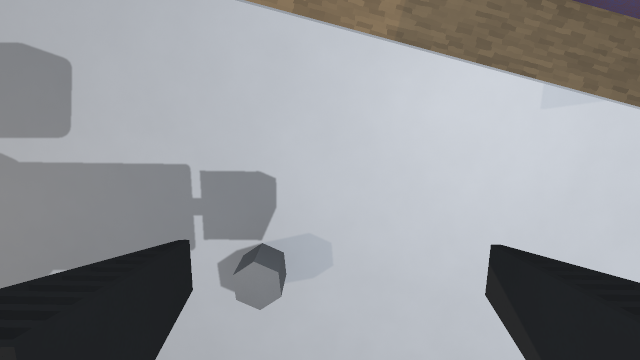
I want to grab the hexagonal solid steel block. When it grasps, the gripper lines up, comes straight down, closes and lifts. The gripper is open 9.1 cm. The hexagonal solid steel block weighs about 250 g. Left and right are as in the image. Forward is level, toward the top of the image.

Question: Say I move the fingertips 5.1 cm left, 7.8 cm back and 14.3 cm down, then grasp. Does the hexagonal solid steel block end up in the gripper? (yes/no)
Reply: yes

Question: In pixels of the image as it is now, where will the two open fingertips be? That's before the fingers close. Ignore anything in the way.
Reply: (199, 277) and (322, 279)

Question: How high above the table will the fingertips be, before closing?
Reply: 2.5 cm
